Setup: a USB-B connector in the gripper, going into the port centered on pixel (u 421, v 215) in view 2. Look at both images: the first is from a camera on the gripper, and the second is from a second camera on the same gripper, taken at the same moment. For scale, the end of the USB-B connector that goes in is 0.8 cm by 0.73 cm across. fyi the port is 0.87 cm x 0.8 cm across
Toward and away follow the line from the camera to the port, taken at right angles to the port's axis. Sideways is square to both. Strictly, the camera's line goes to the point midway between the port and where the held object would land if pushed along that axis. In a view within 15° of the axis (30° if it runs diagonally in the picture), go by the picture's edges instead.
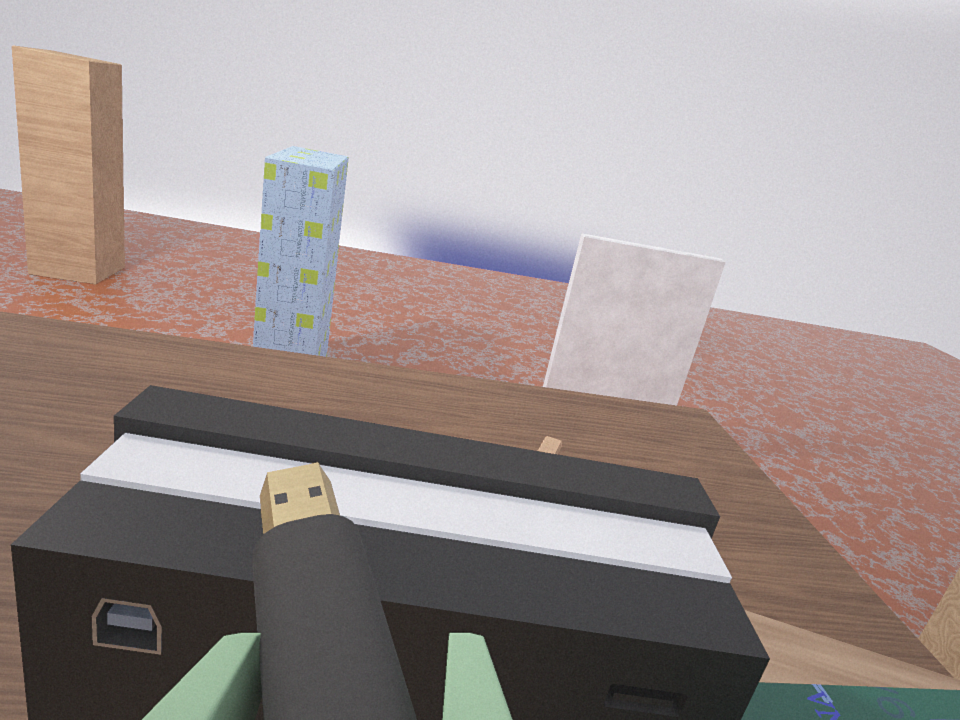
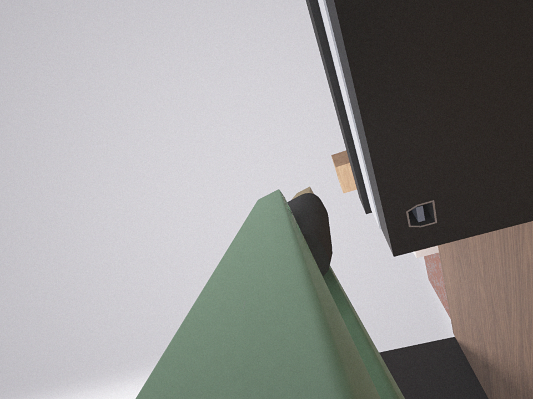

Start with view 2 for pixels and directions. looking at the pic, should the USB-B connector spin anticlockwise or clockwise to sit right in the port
clockwise
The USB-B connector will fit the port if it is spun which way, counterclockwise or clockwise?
clockwise
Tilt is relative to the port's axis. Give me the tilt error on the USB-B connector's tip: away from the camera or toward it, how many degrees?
Away from the camera, 21°
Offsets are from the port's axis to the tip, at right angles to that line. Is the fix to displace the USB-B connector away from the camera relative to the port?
Yes
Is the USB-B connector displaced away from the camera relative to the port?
No
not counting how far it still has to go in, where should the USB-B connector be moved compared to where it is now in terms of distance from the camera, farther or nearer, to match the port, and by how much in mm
farther, 28 mm
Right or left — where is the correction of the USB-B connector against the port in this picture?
Right
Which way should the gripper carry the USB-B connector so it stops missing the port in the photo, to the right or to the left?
It should carry it to the right.
